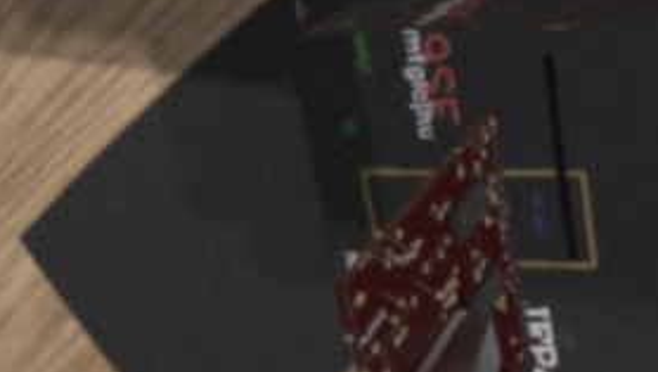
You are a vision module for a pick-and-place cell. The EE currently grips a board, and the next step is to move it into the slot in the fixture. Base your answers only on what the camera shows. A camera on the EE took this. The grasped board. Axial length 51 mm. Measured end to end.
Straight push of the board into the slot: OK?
Yes. It's lined up and straight, so slide it straight in.
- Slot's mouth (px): x=559, y=161
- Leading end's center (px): x=508, y=236
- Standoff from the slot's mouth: 29.7 mm
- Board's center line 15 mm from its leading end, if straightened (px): x=477, y=284
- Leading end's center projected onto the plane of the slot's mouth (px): x=558, y=161
